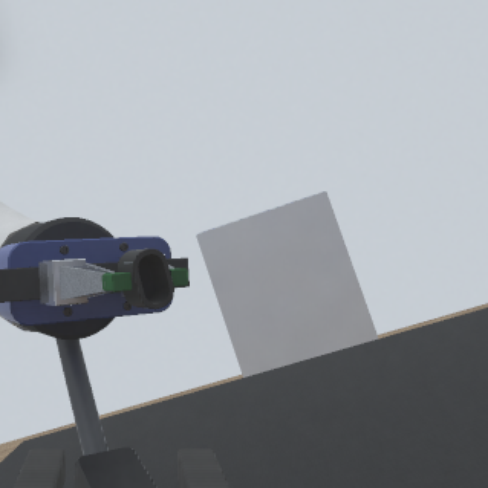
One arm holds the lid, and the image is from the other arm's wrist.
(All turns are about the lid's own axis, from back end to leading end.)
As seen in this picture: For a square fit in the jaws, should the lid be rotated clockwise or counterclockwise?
clockwise

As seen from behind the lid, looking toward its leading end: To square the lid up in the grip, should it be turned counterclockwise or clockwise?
counterclockwise
